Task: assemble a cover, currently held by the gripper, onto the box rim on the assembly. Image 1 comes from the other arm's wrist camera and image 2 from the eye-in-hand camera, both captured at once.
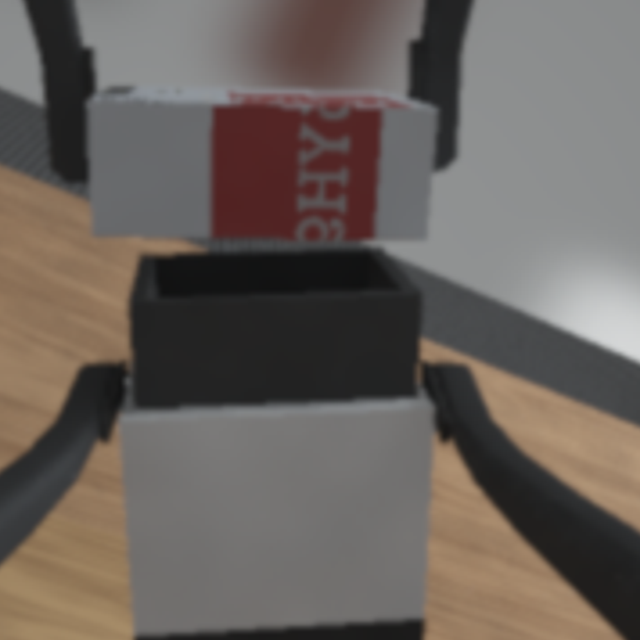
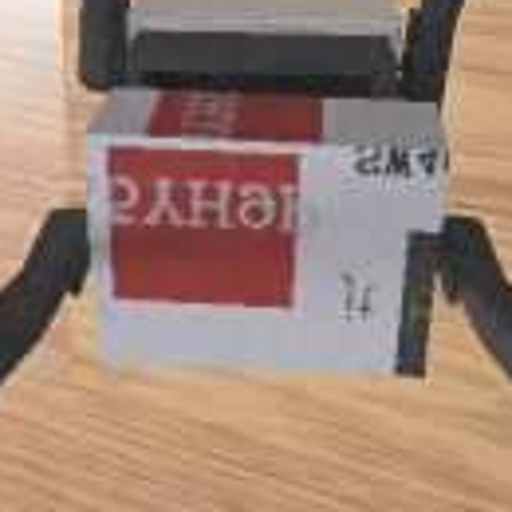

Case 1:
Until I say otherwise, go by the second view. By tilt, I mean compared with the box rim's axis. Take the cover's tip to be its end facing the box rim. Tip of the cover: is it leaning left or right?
Right.
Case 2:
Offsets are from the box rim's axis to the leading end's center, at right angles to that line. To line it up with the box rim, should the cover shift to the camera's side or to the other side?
the camera's side
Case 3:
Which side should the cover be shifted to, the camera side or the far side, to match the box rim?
The camera side, 4.8 mm.
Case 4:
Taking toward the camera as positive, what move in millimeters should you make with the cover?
4.8 mm
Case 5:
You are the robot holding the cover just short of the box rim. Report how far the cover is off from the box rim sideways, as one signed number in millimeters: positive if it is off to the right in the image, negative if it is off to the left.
+1.8 mm
